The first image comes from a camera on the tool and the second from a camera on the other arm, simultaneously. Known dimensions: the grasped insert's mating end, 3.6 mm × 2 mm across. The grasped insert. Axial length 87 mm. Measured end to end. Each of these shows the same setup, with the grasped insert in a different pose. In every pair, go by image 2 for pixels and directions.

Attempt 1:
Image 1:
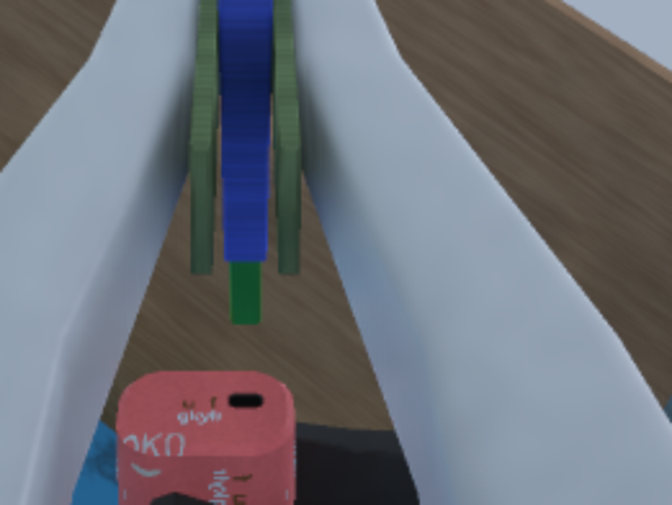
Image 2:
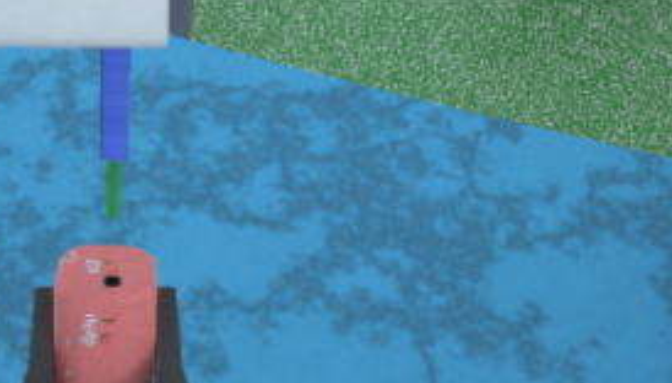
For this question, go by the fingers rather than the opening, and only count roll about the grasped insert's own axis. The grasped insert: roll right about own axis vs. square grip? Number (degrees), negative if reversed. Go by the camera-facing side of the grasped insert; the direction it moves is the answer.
0
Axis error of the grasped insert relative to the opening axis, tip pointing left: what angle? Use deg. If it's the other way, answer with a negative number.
0
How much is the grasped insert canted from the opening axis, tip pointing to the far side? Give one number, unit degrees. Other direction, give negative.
0
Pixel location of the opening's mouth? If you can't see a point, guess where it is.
[112, 281]

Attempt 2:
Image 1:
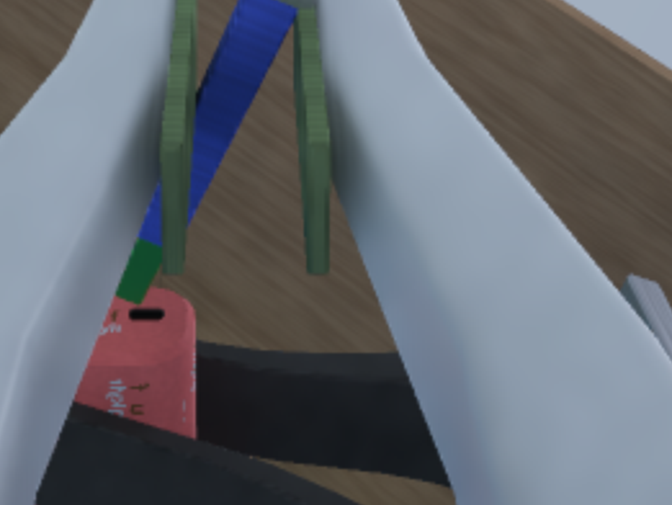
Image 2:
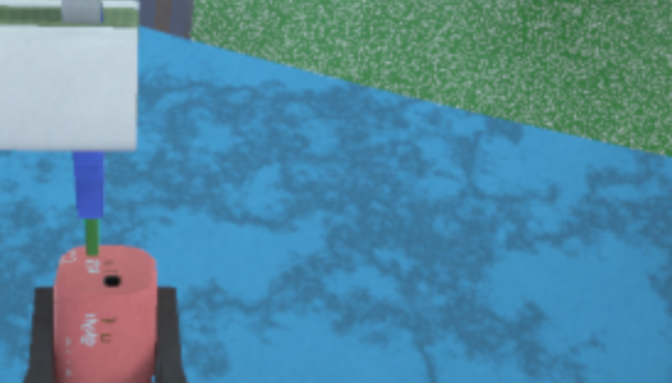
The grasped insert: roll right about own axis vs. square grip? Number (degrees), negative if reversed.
0
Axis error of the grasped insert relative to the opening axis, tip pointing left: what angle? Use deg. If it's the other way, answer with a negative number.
-2
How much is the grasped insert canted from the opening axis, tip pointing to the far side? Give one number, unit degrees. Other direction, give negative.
24
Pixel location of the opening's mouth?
[112, 281]
